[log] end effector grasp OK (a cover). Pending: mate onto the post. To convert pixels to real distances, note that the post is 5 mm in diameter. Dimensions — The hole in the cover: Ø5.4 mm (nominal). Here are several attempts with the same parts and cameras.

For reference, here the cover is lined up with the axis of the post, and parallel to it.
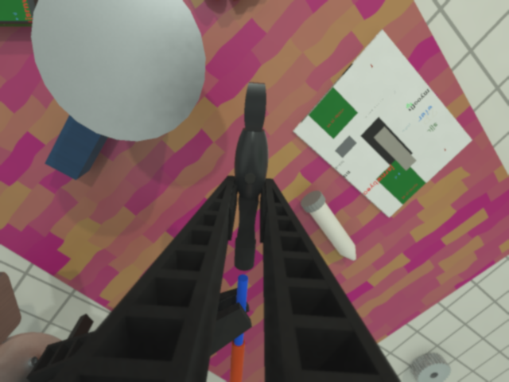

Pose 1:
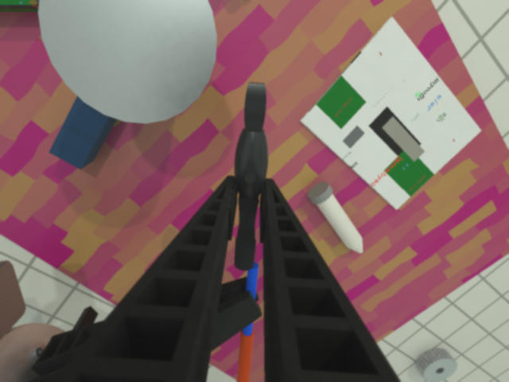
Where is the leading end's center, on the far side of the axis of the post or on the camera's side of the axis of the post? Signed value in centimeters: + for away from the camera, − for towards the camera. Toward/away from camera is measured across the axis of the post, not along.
-0.02

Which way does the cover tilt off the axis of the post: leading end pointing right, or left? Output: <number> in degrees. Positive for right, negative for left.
0
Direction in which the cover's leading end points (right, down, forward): [-0.07, 0.91, 0.41]

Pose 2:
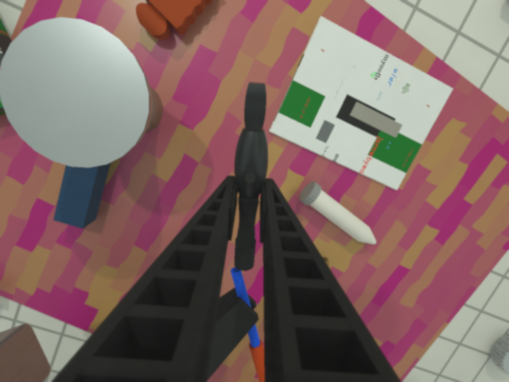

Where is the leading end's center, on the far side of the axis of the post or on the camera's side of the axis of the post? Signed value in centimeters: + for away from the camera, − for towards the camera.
-0.18

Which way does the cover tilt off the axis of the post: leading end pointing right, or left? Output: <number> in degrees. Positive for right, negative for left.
-15
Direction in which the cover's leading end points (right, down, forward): [-0.07, 0.91, 0.41]
